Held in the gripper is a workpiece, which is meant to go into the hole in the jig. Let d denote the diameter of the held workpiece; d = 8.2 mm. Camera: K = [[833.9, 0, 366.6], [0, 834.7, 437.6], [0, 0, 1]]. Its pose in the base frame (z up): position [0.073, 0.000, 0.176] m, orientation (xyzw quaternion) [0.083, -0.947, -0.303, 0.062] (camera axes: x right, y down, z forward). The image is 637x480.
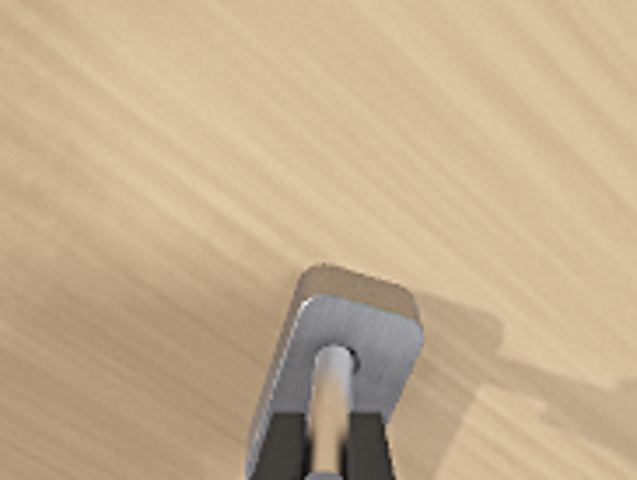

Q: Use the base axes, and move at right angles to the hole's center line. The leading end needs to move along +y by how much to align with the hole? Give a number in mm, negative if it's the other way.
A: 2

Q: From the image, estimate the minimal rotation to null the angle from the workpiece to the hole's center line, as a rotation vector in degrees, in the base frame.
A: [0, -4, 0]

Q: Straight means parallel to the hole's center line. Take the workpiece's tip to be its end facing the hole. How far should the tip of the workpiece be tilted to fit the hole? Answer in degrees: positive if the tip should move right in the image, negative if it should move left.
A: -4.2°

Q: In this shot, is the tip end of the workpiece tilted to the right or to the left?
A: It's tilted to the right.

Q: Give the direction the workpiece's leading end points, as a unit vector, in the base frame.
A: [-0.07, -0.01, -1.00]

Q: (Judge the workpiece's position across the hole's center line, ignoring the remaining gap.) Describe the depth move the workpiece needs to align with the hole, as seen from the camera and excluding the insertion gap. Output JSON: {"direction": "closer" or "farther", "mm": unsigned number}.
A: {"direction": "farther", "mm": 3}

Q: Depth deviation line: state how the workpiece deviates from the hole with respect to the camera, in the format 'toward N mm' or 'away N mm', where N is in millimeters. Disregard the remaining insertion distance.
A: toward 3 mm

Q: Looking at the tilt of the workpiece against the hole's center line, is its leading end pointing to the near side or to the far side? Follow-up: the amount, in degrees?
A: Far side, 0.7°

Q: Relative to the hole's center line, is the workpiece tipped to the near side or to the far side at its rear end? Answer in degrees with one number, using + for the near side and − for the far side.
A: 0.7

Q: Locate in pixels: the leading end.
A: (334,361)

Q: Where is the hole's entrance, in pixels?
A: (340,363)

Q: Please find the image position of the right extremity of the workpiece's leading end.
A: (352,361)

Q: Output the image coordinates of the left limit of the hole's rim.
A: (320,365)

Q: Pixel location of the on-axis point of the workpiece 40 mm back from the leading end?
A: (325,475)

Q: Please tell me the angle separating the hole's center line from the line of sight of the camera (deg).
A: 30.8°

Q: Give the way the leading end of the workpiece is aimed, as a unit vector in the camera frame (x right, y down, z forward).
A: [0.01, -0.58, 0.82]

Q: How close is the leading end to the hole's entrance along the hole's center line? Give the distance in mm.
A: 4 mm

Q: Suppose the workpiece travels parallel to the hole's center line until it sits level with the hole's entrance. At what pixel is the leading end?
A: (333,353)

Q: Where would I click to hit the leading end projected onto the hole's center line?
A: (340,371)

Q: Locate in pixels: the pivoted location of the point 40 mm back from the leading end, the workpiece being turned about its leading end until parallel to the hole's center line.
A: (342,476)
